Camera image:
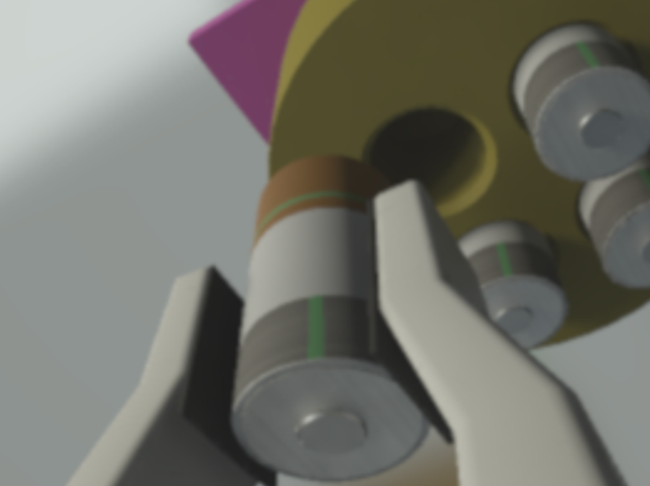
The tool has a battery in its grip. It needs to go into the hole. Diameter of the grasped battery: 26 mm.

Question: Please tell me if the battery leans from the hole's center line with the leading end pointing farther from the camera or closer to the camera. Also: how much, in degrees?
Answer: 2° farther
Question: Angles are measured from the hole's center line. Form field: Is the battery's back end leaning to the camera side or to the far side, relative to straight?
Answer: The back end leans 2° to the camera side.
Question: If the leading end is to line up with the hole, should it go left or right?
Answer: right
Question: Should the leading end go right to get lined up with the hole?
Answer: yes
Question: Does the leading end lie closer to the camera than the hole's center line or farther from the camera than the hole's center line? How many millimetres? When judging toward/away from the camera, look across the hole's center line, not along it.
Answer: 9.9 mm closer
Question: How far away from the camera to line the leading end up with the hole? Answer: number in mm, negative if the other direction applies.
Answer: +9.9
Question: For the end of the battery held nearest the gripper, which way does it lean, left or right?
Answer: right
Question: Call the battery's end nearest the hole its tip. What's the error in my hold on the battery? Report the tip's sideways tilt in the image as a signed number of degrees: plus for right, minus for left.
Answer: -2°
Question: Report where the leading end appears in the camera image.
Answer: (328, 214)
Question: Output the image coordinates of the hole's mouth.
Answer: (428, 164)
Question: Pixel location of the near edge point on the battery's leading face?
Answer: (321, 153)
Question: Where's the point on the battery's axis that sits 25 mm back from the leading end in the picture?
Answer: (330, 304)
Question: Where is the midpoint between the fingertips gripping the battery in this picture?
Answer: (324, 282)
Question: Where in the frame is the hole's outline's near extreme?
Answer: (427, 113)
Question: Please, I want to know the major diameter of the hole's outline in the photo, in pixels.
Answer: 119
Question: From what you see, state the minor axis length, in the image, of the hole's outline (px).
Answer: 98
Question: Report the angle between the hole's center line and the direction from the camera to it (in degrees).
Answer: 34
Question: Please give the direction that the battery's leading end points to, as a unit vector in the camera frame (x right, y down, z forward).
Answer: [-0.04, -0.40, 0.91]
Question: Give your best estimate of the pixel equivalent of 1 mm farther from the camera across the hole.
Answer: 3.8
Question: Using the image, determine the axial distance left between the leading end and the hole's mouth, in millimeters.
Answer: 28.9
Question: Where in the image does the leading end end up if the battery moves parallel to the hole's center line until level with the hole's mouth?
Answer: (331, 133)
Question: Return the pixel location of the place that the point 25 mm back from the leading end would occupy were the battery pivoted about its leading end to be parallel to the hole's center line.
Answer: (326, 310)
